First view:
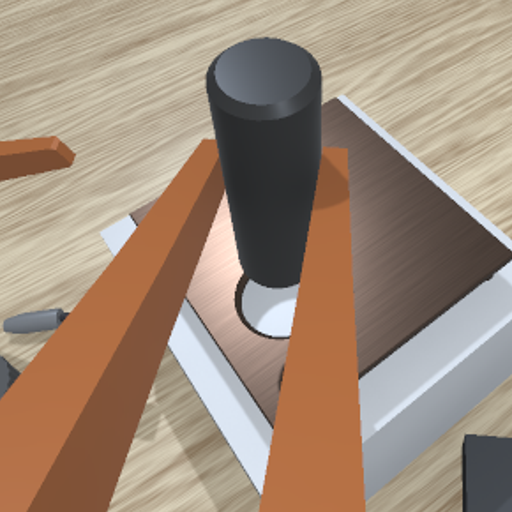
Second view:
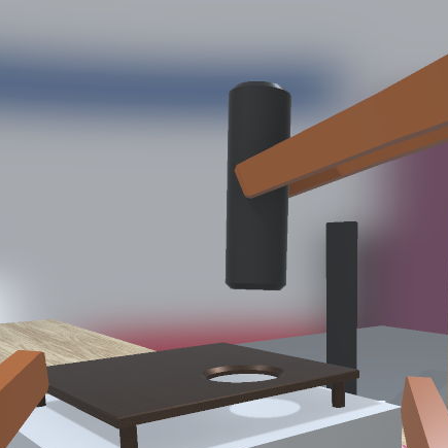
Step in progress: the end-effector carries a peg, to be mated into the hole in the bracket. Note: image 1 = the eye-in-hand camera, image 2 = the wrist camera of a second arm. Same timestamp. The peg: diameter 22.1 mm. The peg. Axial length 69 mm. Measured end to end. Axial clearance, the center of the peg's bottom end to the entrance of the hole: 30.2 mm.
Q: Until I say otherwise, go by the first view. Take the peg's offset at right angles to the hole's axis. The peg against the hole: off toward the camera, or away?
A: toward the camera

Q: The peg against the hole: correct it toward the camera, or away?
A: away

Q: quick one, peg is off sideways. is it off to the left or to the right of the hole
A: to the right

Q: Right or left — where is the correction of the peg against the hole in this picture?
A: Left

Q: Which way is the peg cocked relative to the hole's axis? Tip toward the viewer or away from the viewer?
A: Away

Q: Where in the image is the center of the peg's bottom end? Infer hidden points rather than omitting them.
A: [280, 254]

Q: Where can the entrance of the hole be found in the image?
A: [283, 292]

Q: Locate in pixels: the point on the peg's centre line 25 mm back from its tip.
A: [275, 203]

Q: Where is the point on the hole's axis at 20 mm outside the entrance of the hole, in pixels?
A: [275, 258]

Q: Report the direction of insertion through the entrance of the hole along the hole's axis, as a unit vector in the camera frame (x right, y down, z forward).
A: [0.06, 0.66, 0.75]

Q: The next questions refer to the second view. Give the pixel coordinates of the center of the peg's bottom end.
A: [255, 289]

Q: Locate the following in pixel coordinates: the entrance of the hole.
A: [243, 373]

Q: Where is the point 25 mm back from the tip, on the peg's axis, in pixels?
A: [257, 219]

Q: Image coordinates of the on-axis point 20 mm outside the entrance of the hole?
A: [241, 318]

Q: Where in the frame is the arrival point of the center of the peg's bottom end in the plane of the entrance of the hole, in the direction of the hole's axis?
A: [257, 371]

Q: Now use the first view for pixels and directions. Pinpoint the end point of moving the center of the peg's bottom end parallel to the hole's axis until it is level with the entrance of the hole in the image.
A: [292, 308]
